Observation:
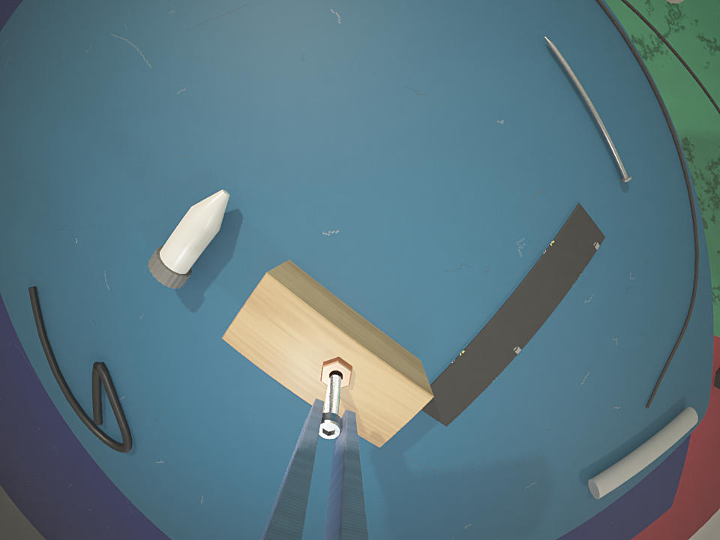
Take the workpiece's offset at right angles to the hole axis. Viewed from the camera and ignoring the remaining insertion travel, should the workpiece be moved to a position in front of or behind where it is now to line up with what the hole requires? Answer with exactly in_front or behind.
in_front
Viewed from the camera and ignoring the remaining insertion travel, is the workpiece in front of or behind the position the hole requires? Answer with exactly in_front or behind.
behind
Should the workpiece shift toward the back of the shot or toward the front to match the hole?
Toward the front
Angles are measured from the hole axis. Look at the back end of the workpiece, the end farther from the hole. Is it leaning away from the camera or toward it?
Away
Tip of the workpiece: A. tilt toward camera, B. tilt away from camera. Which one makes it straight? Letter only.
B
